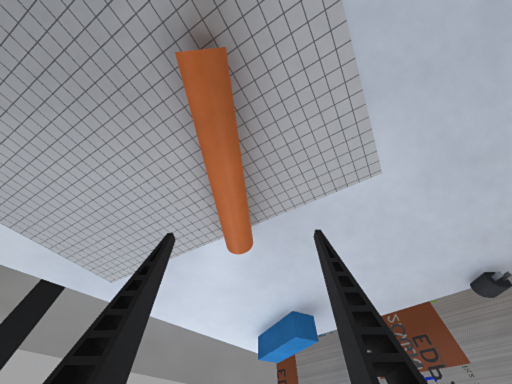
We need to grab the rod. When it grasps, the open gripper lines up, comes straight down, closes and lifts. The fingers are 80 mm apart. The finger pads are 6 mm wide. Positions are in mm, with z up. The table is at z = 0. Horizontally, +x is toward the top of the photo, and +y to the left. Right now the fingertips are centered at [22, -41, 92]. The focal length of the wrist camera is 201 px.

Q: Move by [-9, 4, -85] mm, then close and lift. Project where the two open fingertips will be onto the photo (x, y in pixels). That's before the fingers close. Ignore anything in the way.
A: [202, 173] and [287, 170]

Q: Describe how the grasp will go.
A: It's held firmly, and lifts cleanly.

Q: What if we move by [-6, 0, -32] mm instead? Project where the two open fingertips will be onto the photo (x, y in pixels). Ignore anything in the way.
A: [190, 207] and [302, 204]

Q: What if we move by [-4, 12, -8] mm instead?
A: [160, 230] and [289, 227]

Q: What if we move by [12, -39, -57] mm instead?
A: [245, 168] and [350, 165]
